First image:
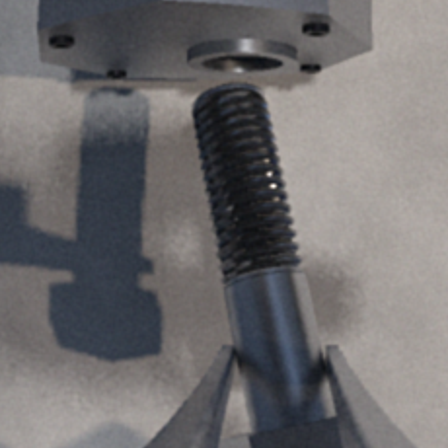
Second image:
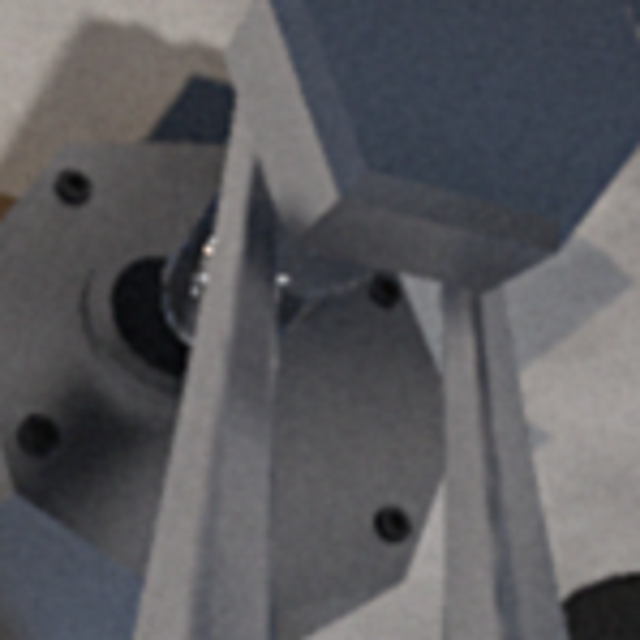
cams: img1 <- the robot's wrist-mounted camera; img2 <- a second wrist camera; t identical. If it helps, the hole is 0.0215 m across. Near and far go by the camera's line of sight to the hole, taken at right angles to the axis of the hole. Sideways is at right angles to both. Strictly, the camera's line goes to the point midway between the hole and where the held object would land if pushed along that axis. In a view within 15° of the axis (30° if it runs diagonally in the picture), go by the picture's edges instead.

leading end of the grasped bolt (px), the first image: x=228, y=101
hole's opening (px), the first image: x=242, y=64
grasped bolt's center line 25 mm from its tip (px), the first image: x=245, y=189
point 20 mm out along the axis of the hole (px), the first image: x=242, y=139
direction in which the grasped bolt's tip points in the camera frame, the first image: [-0.20, -0.95, 0.23]
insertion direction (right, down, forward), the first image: [0.00, -0.99, -0.14]
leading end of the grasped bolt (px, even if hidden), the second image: x=225, y=294
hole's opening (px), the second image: x=175, y=315
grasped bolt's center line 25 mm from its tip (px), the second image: x=266, y=254
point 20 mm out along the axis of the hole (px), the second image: x=235, y=249
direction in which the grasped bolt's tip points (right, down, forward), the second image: [-0.31, 0.32, 0.90]
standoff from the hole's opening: 1.01 cm
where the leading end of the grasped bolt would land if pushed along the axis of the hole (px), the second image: x=196, y=326
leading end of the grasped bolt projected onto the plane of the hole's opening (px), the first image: x=228, y=63
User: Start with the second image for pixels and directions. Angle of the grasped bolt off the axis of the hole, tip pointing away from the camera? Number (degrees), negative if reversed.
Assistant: 24
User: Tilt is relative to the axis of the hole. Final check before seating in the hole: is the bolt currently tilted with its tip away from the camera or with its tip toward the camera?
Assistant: It is tilted with its tip 24° away from the camera.
